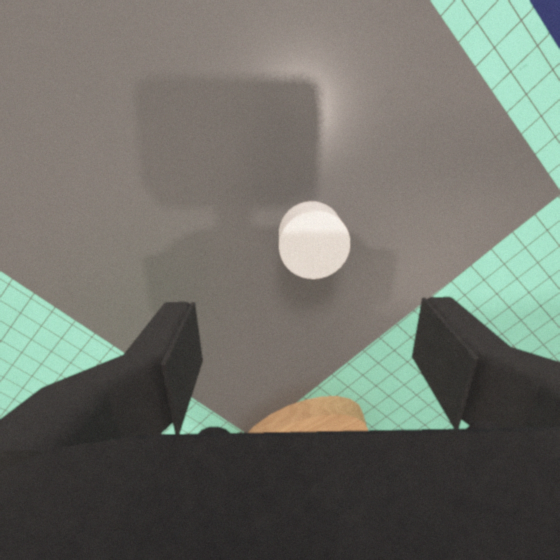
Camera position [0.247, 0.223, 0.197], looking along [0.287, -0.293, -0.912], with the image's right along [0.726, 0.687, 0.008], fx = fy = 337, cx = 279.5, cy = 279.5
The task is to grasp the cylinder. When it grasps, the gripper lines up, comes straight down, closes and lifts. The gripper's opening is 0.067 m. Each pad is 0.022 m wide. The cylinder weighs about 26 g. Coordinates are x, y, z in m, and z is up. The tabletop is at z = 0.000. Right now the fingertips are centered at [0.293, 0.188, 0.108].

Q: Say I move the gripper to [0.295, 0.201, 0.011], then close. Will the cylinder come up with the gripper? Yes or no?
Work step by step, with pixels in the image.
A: Open fingertips: [253, 224] and [372, 221]
Their height above the table: 0.011 m
Way in: clear.
The fingers overlap it by 0.014 m from their tips.
Width at the pads: 0.037 m
Once gripped, the pads press on it head-on.
Weight: about 26 g
Center of mass: [312, 239], 0.010 m horizontally from the middle of where it's gripped
The pads can hold that.
Answer: Yes
